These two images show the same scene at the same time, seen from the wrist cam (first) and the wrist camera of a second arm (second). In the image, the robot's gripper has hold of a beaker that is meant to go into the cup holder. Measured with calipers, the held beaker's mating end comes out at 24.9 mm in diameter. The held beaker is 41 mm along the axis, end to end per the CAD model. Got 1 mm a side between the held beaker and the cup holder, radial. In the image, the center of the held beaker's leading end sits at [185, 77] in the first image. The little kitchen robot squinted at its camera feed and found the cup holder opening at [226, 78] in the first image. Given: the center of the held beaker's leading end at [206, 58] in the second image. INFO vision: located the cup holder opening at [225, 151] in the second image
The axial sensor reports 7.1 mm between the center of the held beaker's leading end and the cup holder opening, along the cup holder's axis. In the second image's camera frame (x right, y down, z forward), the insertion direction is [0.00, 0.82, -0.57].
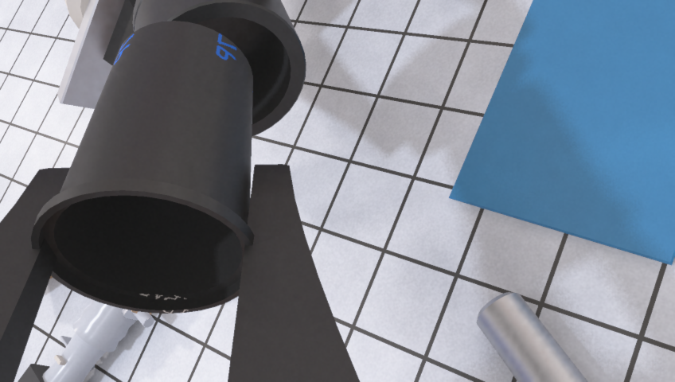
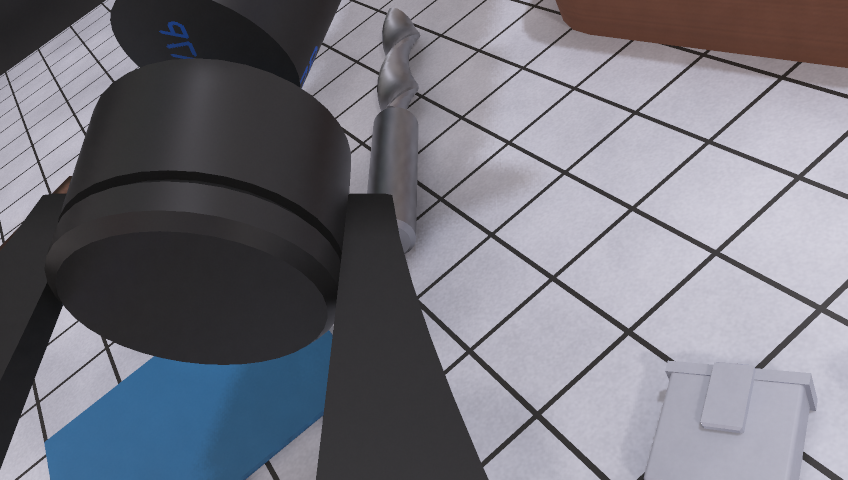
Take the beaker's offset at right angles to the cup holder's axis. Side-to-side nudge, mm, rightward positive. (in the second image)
5 mm
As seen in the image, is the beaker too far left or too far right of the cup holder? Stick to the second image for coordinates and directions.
Too far left
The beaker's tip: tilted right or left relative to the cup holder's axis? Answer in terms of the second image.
left
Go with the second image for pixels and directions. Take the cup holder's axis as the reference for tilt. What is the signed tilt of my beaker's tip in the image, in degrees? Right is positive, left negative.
-9.7°
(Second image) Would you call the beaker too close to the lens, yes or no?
Yes
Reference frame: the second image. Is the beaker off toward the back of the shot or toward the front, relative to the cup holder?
Toward the front
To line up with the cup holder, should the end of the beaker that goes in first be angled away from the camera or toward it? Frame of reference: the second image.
toward
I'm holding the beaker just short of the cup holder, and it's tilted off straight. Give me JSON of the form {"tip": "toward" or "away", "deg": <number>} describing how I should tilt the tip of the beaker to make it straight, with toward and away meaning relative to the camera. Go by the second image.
{"tip": "toward", "deg": 13.9}
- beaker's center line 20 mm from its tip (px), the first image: [169, 156]
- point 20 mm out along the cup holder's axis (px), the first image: [243, 137]
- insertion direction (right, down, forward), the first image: [-0.28, -0.66, 0.69]
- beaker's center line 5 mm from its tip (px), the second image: [220, 28]
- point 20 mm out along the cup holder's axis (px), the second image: [244, 48]
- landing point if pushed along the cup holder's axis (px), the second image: [197, 98]
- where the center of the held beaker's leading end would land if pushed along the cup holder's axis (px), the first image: [181, 57]
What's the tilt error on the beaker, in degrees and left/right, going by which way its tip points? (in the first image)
15.8° right
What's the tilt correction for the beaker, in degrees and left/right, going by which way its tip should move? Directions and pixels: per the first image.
15.8° left
